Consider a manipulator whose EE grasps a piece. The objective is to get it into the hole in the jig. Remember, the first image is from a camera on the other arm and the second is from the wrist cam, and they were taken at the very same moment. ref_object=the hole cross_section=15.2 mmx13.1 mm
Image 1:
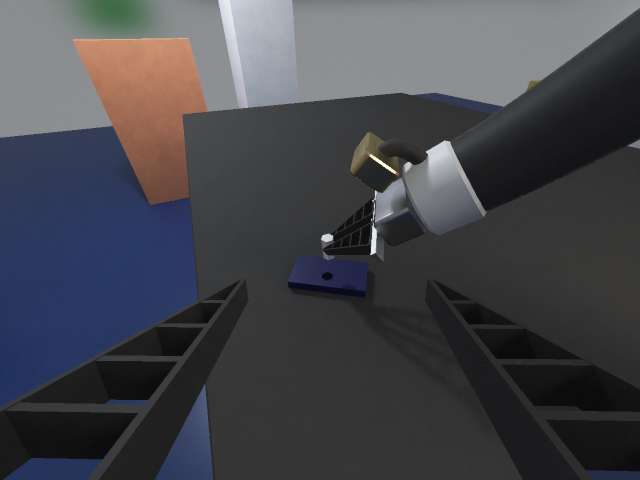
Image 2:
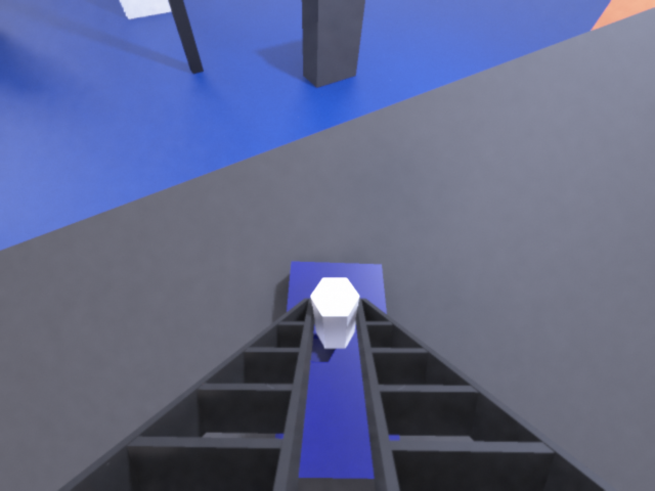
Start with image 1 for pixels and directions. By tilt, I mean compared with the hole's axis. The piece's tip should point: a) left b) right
a
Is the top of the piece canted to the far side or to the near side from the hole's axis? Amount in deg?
4 deg to the near side
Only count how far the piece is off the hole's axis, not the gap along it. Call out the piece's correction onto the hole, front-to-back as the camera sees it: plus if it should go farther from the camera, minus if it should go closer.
-5 mm
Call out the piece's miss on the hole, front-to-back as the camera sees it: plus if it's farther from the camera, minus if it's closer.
+5 mm
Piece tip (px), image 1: (329,255)
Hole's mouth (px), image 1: (327,276)
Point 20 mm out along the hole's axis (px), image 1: (327,264)
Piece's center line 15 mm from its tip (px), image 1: (328,246)
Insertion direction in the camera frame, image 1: [0.01, 0.80, 0.60]
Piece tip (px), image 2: (335,331)
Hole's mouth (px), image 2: (320,347)
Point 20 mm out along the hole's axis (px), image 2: (321,334)
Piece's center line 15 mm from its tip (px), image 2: (335,315)
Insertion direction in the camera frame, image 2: [-0.04, 0.54, 0.84]
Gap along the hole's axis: 30 mm
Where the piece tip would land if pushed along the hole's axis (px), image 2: (330,351)
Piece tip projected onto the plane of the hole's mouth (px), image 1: (329,273)
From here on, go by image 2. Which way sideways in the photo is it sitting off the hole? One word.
right
